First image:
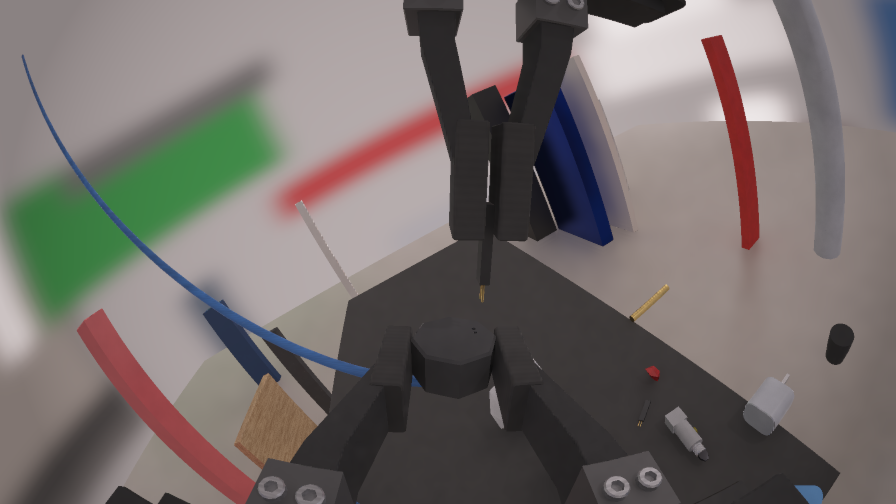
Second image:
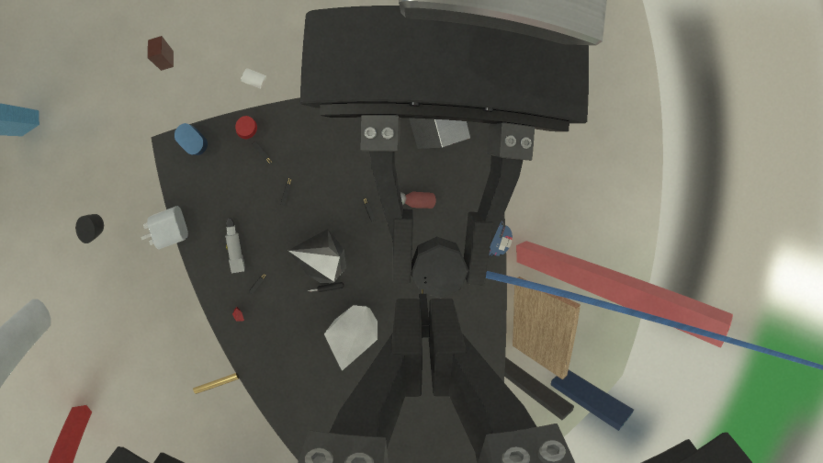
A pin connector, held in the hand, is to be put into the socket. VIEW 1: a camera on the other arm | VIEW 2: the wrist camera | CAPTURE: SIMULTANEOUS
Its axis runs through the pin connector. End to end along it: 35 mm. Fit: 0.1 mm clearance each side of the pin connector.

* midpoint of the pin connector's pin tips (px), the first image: (481, 300)
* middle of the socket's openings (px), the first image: (474, 330)
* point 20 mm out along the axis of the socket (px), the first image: (477, 280)
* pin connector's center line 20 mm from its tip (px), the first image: (485, 246)
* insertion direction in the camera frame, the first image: [-0.03, 0.95, 0.31]
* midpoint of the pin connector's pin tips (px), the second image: (422, 292)
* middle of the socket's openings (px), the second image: (425, 280)
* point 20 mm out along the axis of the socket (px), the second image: (427, 297)
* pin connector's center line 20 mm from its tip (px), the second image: (423, 313)
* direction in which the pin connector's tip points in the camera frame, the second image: [0.00, -0.26, 0.96]
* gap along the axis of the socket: 12.1 mm
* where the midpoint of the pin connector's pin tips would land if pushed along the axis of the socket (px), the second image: (421, 282)
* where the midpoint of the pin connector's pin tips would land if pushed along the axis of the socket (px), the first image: (479, 328)

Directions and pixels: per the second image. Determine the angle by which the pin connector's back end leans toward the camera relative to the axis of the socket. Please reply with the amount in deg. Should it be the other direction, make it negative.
0.0

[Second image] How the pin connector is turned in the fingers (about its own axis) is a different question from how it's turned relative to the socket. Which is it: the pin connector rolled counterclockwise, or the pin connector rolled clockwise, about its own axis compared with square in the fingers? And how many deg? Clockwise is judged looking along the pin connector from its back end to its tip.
Unclear from this view: somewhere between 31.0° clockwise and 8.0° counterclockwise. I'd look again from closer, or from another side.

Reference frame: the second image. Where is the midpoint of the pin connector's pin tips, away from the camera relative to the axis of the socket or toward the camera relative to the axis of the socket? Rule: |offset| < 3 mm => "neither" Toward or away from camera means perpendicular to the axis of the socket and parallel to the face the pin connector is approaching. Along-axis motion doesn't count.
neither

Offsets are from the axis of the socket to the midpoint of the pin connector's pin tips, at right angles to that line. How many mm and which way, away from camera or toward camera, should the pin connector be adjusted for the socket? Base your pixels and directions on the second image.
0.9 mm toward the camera.

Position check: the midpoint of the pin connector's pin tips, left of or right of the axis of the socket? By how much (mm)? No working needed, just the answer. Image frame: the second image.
left, 2.0 mm

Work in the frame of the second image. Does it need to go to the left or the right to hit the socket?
right

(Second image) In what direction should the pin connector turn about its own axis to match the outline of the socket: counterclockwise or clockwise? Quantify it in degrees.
Hard to tell from this view: somewhere between 21.0° clockwise and 18.0° counterclockwise. A closer look or another angle would help.
